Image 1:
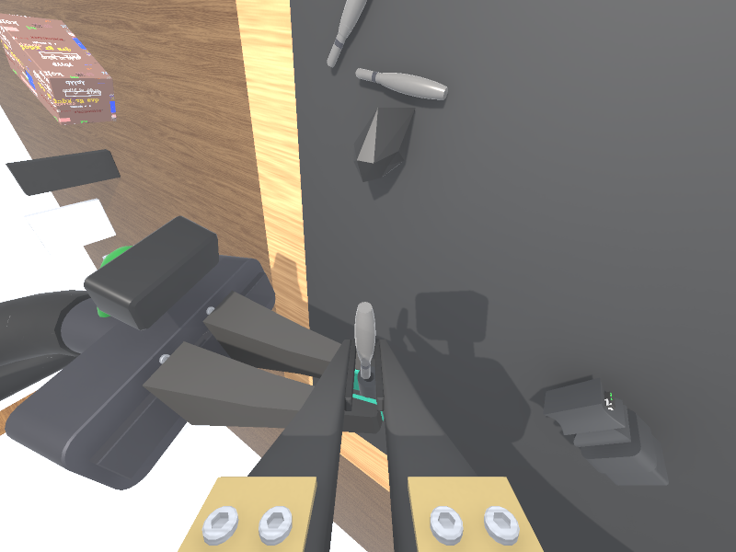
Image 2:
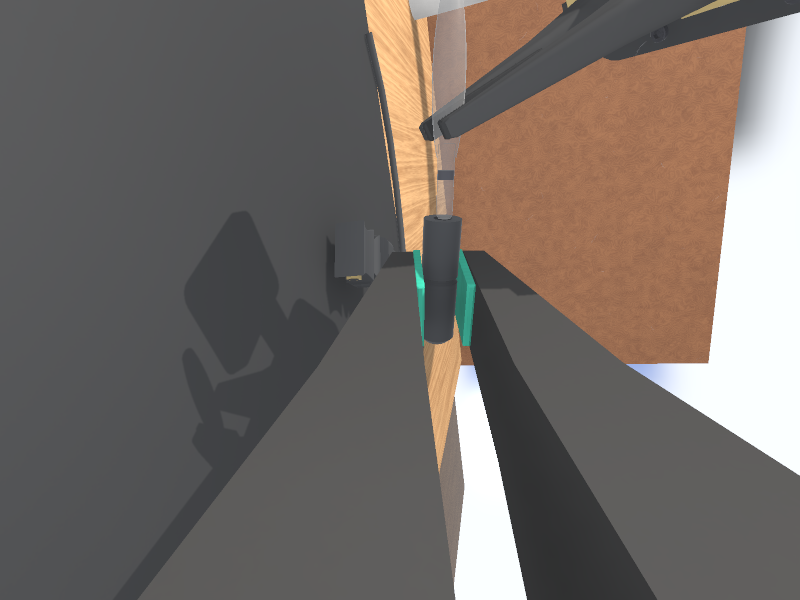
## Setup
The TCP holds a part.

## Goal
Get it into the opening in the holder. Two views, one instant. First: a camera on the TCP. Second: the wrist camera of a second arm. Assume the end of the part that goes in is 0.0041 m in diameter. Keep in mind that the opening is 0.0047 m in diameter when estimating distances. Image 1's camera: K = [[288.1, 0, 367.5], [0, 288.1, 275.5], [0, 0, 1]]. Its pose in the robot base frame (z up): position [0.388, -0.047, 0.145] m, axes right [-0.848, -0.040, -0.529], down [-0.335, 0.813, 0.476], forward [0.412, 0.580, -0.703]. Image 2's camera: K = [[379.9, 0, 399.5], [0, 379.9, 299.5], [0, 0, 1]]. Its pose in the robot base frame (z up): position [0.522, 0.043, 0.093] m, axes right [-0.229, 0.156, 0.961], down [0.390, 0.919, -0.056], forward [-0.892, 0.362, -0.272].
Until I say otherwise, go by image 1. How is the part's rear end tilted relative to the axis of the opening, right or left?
right

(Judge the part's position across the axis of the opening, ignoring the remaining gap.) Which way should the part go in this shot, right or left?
It should go right.

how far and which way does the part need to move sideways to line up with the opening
1.3 mm right
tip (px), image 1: x=365, y=375
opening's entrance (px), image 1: x=368, y=376
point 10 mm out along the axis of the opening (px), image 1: x=367, y=364
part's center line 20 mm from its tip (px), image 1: x=365, y=350
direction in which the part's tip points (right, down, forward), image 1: [0.00, 0.72, 0.69]
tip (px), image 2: x=444, y=218
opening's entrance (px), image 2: x=442, y=218
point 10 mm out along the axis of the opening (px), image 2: x=445, y=177
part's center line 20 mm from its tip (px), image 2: x=447, y=131
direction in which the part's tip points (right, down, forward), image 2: [0.01, 0.93, 0.36]
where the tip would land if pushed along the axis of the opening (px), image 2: x=444, y=219
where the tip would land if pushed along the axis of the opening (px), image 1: x=365, y=376

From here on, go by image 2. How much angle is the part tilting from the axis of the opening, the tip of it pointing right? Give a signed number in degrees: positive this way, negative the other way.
1
